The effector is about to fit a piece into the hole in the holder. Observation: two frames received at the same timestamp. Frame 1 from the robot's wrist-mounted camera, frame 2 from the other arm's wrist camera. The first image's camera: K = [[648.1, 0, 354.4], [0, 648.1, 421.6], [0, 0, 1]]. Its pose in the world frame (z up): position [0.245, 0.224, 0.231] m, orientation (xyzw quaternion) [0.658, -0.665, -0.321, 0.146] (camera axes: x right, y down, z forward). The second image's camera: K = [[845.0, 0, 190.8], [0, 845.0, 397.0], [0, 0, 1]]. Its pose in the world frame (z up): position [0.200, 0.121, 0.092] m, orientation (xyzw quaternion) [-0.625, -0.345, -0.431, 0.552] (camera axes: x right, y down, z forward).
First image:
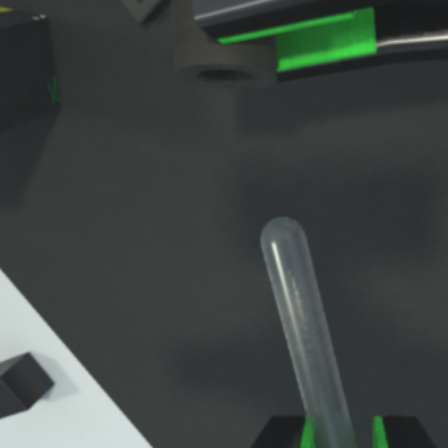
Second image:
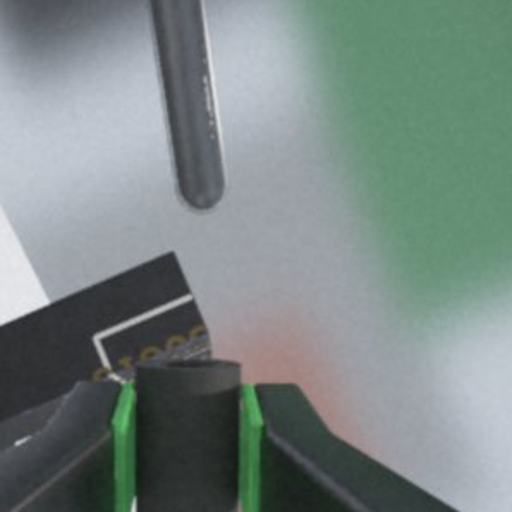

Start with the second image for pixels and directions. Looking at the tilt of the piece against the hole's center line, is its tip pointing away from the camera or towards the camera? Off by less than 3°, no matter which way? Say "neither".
Away
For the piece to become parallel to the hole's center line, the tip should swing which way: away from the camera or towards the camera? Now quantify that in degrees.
11.6° towards
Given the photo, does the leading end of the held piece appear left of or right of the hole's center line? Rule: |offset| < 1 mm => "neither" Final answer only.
Right
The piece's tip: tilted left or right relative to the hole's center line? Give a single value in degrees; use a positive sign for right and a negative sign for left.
9.1
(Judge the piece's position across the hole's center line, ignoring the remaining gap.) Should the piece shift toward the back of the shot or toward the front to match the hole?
Toward the back
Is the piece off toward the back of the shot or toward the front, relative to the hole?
Toward the front
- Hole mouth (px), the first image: [227, 77]
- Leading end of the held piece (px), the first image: [277, 218]
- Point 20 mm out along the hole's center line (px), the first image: [231, 178]
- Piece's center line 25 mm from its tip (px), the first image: [306, 330]
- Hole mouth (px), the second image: [188, 363]
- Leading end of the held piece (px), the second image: [206, 213]
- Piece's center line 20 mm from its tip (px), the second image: [189, 96]
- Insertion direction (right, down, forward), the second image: [-0.01, 0.99, 0.15]
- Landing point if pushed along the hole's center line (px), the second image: [203, 370]
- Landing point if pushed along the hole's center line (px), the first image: [274, 71]
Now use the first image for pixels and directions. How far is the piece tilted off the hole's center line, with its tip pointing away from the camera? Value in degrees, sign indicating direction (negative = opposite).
-4.9
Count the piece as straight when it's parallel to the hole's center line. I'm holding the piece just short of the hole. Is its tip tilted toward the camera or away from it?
Toward the camera.
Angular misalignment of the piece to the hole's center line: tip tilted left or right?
Left
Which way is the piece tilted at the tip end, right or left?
Left
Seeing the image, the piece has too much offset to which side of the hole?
The right
